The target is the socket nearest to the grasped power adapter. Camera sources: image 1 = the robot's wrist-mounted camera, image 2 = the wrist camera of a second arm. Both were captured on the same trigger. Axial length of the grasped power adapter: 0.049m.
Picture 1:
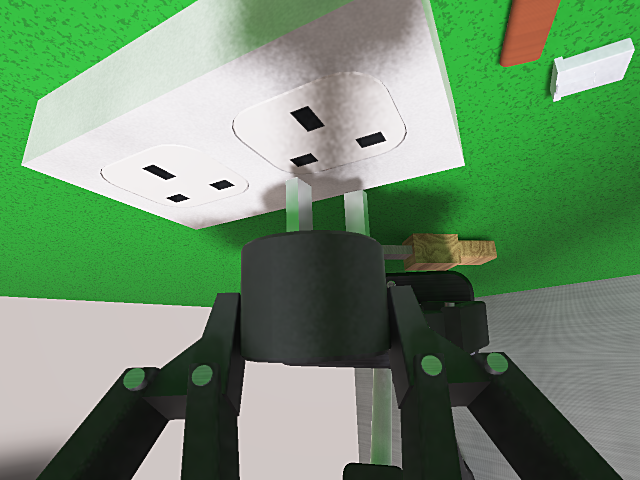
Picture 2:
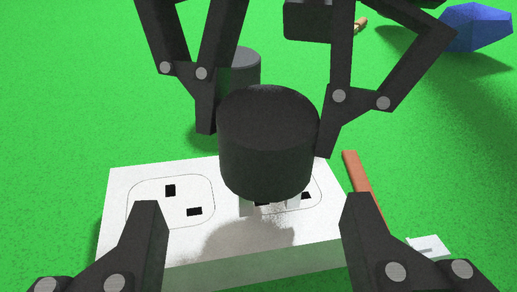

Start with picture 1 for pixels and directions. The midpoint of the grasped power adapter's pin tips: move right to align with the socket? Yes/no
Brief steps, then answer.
Leading end at (311, 189), socket at (321, 134)
Gap along the axis ≈ 8.7 mm
Pushed straight in, it lands at (310, 165)
Its miss has a component of 11.4 px left
Scale that way ≈ 3.35 px/mm
Offset = 11.4 / 3.35 = 3.4 mm
So: Yes

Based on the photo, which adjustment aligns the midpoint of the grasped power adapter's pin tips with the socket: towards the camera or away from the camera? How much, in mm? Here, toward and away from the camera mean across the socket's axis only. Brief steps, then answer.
Picture 1: leading end at (311, 189), socket at (321, 134)
Picture 2: leading end at (264, 194), socket at (277, 186)
Let g be the gap along the axis, d the offset away from picture 1's camera, and s the offset to the right in picture 1
s ≈ -3.4 mm
In picture 1 it looks 16.5 mm out along the axis: 0.83 g + 0.56 d + 0.01 s = 16.5
In picture 2 it looks -4.6 mm out along the axis: 0.73 g - 0.68 d - 0.12 s = -4.6
Solving: g = 8.7 mm, d = 16.7 mm
So: Towards, 16.7 mm

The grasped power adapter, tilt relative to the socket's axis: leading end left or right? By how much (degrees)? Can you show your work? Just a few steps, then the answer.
Leading end at (311, 189)
30 mm back along its center line: (314, 285)
If it were straight, that would be at (313, 284)
The difference has a component of 1.4 px right
At about 3.44 px/mm, that's 1.4 / 3.44 = 0.4 mm
Its rear end leans asin(0.4 / 30) = 1° that way, so its leading end points left
So: Left, 1°

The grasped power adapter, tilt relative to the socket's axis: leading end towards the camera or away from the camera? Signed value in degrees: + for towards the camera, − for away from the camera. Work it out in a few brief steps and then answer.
Leading end at (311, 189)
30 mm back along its center line: (314, 285)
If it were straight, that would be at (313, 284)
The difference has a component of 1.4 px away from the camera
At about 0.62 px/mm, that's 1.4 / 0.62 = 2.3 mm
Its rear end leans asin(2.3 / 30) = 4° that way, so its leading end points towards the camera
So: +4
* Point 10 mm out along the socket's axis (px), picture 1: (322, 166)
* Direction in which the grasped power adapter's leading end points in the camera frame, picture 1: [-0.04, -0.97, 0.23]
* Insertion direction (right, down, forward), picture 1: [-0.03, -0.95, 0.30]
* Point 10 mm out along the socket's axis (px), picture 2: (278, 171)
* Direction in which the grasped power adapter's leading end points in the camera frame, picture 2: [-0.02, 0.75, 0.66]
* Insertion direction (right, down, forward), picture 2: [-0.02, 0.80, 0.60]
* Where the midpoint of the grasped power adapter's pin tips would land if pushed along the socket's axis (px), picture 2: (263, 206)
